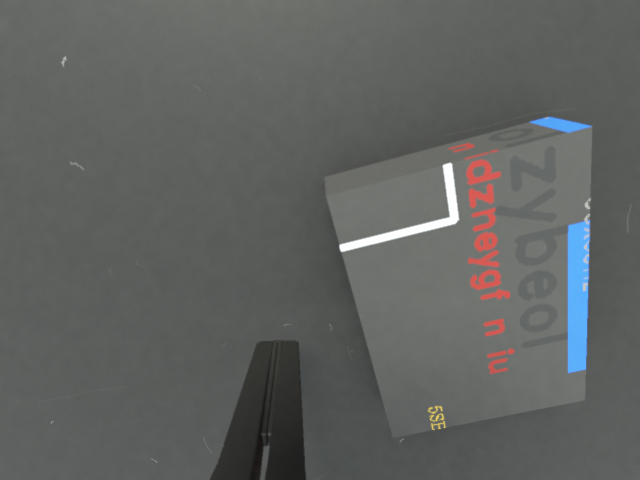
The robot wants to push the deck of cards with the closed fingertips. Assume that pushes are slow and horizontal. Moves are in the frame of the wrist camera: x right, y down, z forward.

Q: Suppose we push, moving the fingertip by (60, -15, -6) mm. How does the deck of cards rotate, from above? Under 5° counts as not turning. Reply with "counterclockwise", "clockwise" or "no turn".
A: no turn

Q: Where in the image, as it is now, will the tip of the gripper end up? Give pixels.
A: (493, 297)

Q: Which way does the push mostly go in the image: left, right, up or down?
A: right

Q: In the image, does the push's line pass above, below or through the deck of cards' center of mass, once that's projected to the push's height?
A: Through it
